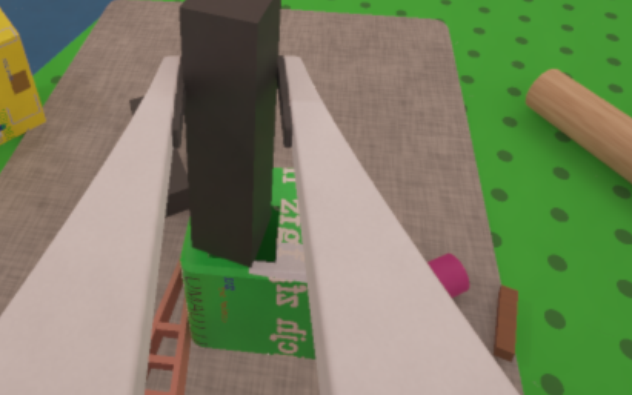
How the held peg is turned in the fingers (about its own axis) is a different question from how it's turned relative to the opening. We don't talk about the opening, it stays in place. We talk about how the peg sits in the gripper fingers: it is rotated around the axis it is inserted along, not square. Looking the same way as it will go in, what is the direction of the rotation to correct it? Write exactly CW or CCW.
CCW

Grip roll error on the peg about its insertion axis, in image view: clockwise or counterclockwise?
clockwise

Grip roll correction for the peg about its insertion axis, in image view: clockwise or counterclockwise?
counterclockwise

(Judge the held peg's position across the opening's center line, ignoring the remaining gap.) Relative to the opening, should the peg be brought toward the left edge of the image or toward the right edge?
It should be brought toward the right edge.

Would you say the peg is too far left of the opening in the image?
Yes

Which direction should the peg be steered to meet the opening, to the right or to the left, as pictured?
It should be steered to the right.

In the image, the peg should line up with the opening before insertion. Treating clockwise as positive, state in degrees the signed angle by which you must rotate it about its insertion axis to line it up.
-13°

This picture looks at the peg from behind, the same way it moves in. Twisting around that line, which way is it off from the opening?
Clockwise.

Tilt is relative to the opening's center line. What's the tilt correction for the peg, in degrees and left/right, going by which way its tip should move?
3° right
